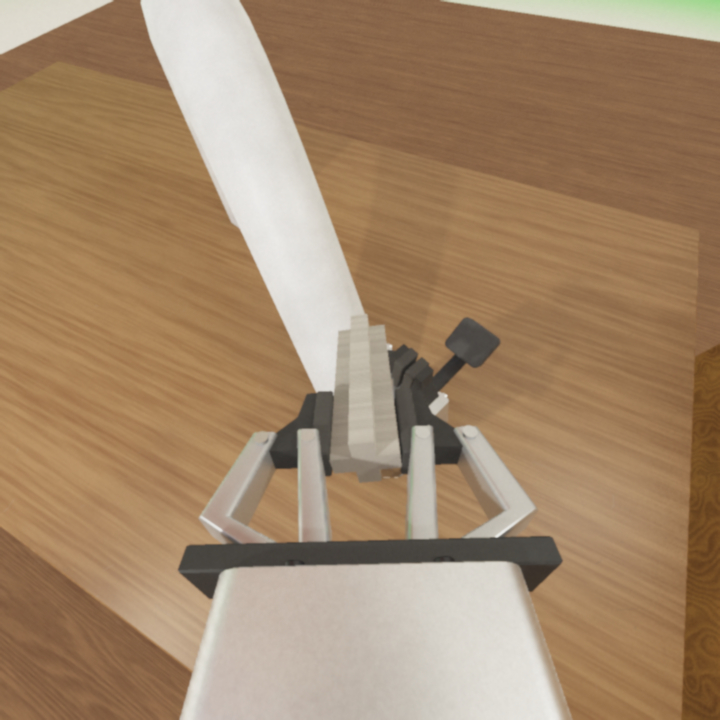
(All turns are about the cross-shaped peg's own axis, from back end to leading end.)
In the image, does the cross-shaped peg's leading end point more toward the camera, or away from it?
Away

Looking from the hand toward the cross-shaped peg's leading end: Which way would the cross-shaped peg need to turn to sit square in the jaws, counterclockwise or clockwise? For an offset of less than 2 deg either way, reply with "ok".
Clockwise

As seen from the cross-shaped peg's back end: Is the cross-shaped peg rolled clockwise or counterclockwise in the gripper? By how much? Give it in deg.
Counterclockwise, 6.8 deg

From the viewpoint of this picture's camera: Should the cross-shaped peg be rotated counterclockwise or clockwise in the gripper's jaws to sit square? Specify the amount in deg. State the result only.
Clockwise, 6.8 deg

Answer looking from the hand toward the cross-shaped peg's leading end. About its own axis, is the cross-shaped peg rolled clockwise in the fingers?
No
